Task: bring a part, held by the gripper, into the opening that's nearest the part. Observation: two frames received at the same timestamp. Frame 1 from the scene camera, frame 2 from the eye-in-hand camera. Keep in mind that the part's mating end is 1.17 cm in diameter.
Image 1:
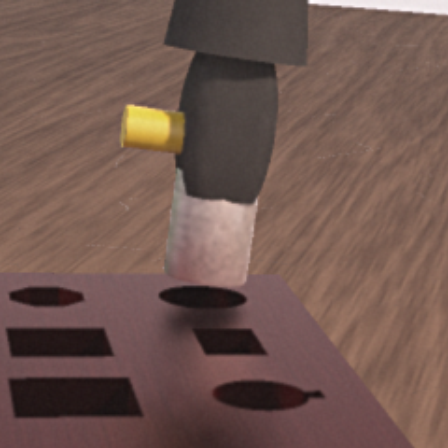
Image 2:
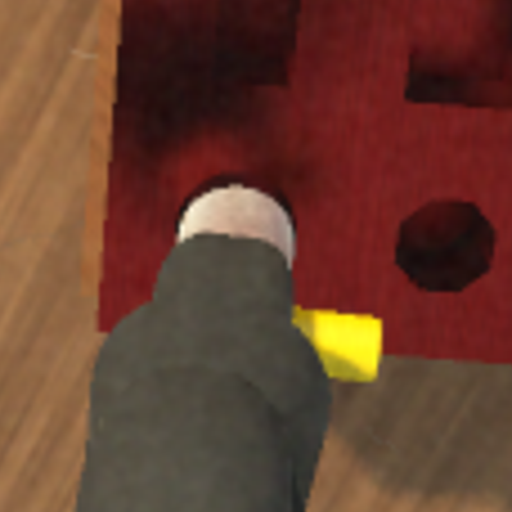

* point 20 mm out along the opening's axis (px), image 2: (245, 310)
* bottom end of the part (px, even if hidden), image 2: (236, 237)
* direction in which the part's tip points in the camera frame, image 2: [0.11, -0.34, 0.93]
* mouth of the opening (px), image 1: (203, 297)

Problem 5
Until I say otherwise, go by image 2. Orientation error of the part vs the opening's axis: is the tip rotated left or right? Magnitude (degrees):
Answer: right, 6.8°

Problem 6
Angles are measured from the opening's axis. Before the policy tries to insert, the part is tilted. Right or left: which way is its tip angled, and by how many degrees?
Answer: Right, 6.8 degrees
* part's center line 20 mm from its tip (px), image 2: (220, 333)
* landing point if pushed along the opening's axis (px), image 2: (235, 227)
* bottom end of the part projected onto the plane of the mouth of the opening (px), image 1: (203, 297)

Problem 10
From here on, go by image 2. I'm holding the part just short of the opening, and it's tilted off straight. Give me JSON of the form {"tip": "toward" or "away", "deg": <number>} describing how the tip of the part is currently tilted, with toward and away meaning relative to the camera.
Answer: {"tip": "toward", "deg": 2.9}

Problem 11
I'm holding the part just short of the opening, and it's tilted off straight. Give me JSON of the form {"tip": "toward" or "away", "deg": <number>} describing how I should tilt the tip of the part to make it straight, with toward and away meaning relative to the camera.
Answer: {"tip": "away", "deg": 2.9}
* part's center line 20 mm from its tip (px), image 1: (224, 135)
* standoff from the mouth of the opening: 2.8 mm
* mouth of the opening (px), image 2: (235, 229)
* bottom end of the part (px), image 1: (204, 278)
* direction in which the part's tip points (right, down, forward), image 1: [-0.15, 0.96, 0.25]
